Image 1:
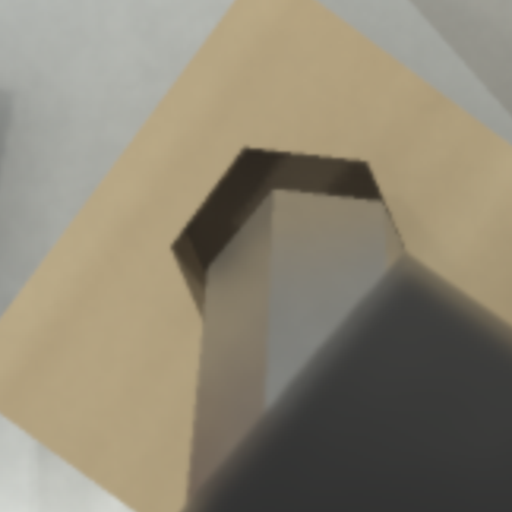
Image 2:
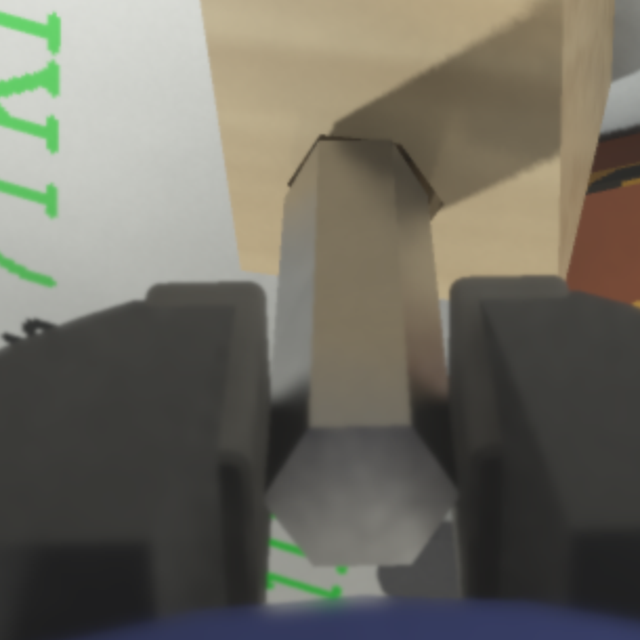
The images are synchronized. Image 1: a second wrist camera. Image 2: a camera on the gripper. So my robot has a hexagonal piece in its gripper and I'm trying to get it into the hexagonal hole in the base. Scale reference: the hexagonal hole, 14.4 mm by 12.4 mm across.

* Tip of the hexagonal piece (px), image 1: (316, 280)
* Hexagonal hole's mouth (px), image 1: (293, 260)
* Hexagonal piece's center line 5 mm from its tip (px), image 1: (316, 320)
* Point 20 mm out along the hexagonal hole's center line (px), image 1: (281, 294)
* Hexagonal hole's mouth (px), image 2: (364, 194)
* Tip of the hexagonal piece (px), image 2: (355, 196)
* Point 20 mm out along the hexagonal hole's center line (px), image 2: (298, 358)
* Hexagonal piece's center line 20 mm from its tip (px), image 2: (358, 319)
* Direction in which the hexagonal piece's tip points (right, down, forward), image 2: [-0.03, -0.41, 0.91]
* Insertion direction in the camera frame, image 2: [0.24, -0.60, 0.76]
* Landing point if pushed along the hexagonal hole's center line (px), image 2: (362, 179)
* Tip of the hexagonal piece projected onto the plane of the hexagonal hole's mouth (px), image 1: (316, 276)
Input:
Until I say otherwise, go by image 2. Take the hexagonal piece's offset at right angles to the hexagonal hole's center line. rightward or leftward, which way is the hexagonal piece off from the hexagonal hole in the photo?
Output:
leftward
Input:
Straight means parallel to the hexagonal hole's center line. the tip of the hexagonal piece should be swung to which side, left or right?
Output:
right
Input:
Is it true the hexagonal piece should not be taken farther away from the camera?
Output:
No
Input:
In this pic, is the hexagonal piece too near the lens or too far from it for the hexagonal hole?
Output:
Too near
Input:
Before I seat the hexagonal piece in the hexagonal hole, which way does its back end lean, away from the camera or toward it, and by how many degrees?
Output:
Toward the camera, by 19 degrees.
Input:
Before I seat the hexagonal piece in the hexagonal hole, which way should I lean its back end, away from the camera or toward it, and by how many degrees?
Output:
Away from the camera, by 19 degrees.
